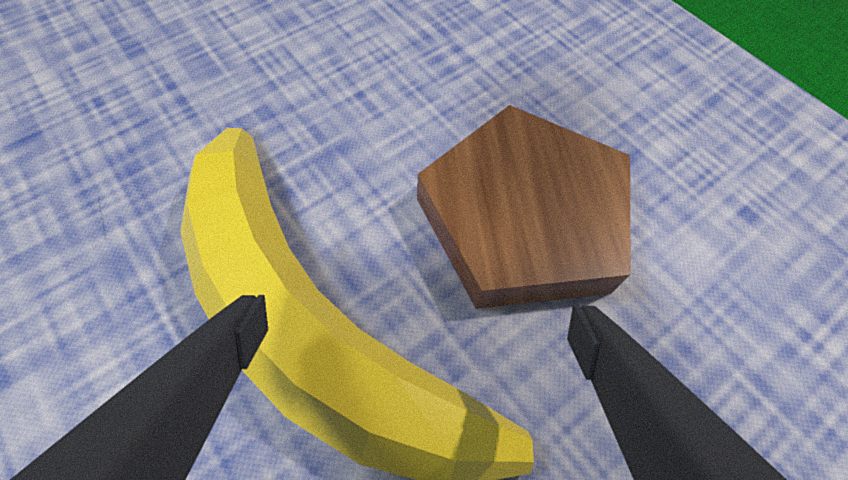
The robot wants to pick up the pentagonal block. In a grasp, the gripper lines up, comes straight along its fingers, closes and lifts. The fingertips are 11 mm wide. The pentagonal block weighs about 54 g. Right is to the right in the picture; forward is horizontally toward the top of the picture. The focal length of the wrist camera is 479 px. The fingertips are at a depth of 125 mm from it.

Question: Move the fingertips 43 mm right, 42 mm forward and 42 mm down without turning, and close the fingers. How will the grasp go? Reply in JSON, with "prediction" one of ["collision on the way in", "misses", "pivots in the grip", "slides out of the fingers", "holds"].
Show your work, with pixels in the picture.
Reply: Open fingertips: (426, 243) and (632, 249)
Their height above the table: 8 mm
Way in: clear.
The fingers overlap it by 23 mm from their tips.
Width at the pads: 67 mm
Once gripped, the pads press on it about 20° from head-on.
Weight: about 54 g
Center of mass: (528, 206)
The pads can hold that.
Answer: {"prediction": "holds"}
